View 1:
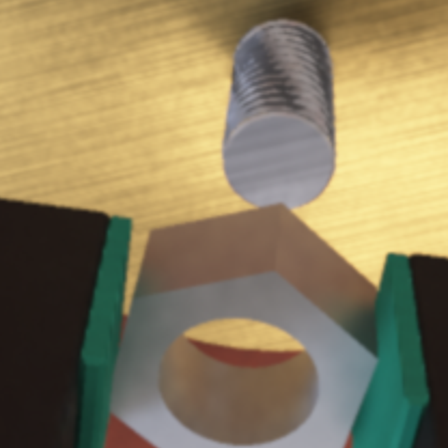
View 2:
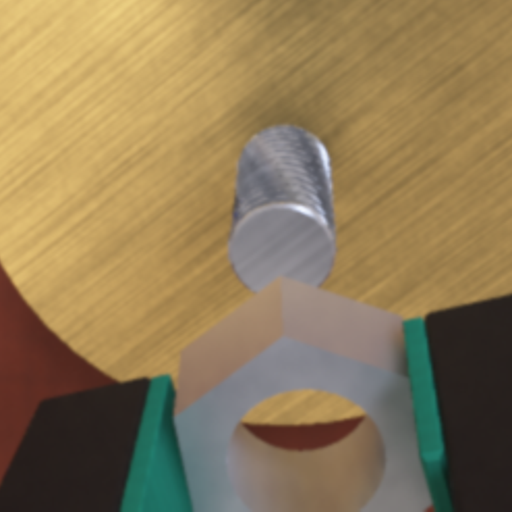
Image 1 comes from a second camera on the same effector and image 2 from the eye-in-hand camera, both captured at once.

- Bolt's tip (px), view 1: [278, 164]
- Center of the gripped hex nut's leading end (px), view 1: [248, 308]
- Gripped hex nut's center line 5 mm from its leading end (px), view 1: [242, 351]
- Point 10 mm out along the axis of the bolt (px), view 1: [275, 226]
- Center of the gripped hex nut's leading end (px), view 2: [301, 387]
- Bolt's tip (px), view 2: [282, 254]
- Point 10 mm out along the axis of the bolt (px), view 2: [280, 310]
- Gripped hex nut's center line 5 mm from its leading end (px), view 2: [304, 428]
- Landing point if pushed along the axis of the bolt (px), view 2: [300, 250]
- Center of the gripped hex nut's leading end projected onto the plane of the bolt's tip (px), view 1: [259, 159]
